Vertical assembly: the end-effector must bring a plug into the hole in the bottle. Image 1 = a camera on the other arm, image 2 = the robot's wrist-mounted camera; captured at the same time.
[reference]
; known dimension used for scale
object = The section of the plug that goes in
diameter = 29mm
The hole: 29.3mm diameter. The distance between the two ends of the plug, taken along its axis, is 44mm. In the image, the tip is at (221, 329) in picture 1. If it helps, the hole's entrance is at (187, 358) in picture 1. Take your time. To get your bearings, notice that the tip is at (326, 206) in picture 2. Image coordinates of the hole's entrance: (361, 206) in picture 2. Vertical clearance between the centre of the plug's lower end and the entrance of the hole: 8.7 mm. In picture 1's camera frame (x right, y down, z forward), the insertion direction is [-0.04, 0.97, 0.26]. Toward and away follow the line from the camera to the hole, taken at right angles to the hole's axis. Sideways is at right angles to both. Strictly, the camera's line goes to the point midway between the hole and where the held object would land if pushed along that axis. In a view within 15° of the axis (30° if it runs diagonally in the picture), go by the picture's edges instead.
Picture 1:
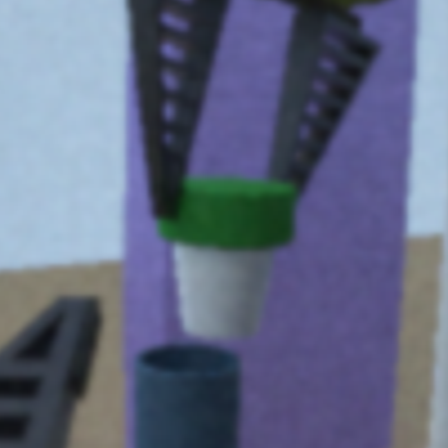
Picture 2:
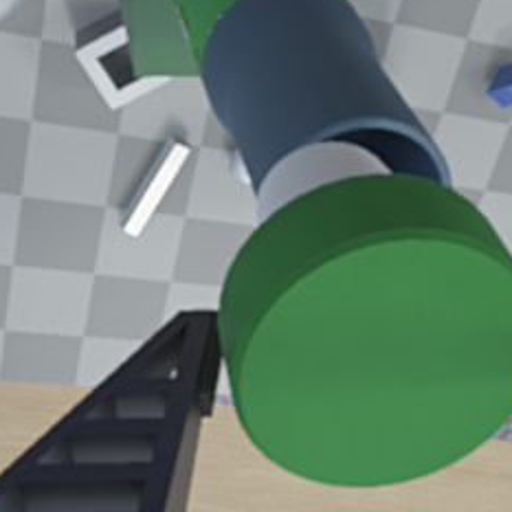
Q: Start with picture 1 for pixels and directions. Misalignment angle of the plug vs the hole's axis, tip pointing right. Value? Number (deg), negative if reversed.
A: -1.5

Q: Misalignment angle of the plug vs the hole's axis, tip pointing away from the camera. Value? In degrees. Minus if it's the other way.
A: -1.0

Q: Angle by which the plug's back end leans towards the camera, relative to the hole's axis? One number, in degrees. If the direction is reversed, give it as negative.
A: -1.0

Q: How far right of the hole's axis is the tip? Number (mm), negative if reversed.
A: 10

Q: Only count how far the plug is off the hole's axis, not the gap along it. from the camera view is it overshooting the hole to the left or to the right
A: to the right

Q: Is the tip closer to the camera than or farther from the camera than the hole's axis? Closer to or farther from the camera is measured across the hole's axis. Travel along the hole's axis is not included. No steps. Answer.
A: Farther

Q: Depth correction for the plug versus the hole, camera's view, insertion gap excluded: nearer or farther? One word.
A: nearer
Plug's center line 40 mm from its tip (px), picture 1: (227, 196)
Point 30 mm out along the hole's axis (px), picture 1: (189, 260)
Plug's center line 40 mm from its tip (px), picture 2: (387, 356)
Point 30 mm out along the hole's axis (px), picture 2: (412, 304)
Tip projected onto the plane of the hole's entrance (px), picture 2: (314, 181)
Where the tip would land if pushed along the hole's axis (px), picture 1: (220, 356)
